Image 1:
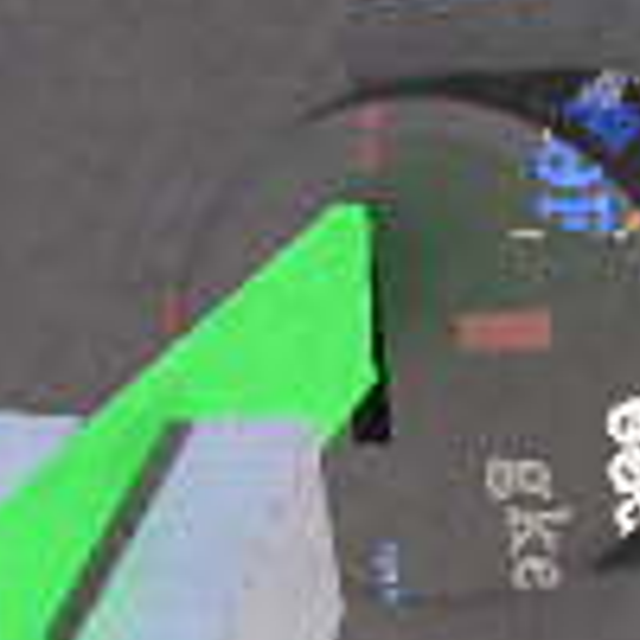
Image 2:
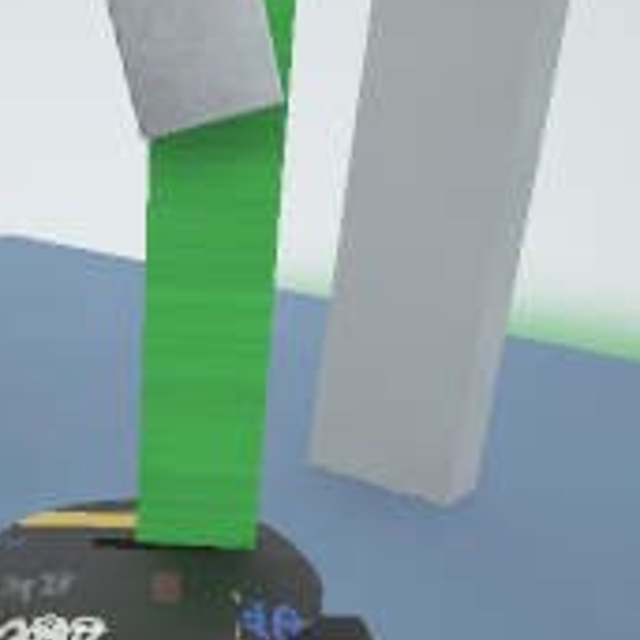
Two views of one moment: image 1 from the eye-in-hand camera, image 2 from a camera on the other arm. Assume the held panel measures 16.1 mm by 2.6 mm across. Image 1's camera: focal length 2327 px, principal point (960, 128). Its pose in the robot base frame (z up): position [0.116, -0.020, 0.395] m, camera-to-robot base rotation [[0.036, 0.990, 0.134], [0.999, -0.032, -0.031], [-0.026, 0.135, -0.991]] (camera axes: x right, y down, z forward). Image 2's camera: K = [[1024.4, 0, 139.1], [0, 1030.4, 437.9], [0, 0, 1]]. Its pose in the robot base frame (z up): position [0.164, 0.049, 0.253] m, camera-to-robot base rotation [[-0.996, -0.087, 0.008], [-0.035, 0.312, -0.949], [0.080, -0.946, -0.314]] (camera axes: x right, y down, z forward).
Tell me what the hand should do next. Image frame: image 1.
Swing the held panel's rear end 2° left, pivoting on its tip. Twist it 2° counterclockwise, as seen from its rear end. Shift the held panel 5.6 mm down in the image. Then guide it straight in.
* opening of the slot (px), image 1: (364, 353)
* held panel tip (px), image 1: (355, 293)
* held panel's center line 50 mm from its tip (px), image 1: (177, 482)
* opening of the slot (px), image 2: (154, 544)
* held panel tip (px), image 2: (195, 542)
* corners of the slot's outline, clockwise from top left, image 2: (94, 537), (216, 540), (216, 551), (92, 548)
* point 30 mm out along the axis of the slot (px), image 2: (158, 328)
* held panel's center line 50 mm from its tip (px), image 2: (215, 165)
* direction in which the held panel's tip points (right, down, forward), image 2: [-0.03, 0.94, 0.35]
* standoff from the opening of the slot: 0.4 mm
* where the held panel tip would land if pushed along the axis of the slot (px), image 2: (195, 544)
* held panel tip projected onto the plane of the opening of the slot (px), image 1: (356, 292)
